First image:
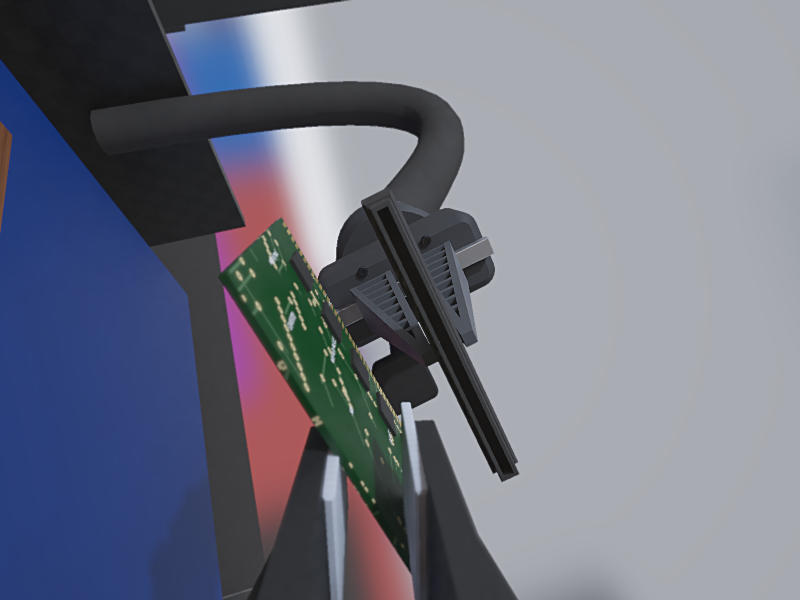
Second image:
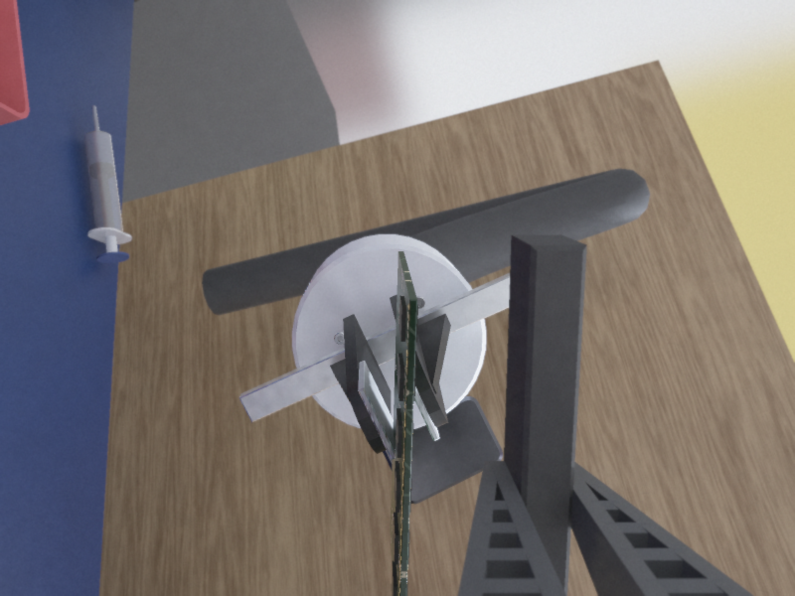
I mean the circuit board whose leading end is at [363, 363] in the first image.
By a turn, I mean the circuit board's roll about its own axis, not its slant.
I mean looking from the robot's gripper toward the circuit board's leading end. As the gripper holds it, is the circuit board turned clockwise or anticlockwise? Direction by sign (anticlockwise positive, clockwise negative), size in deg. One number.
26

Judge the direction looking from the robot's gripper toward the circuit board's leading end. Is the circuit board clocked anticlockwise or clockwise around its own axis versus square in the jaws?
anticlockwise
